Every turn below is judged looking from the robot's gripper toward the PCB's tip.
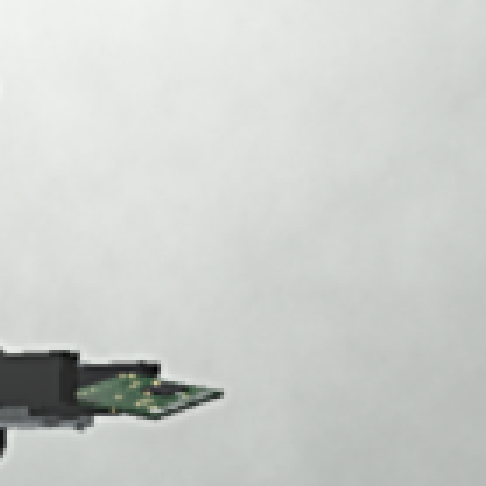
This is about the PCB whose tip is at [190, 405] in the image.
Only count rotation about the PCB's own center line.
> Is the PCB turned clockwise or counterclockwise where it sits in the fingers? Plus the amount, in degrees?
clockwise, 19.1°
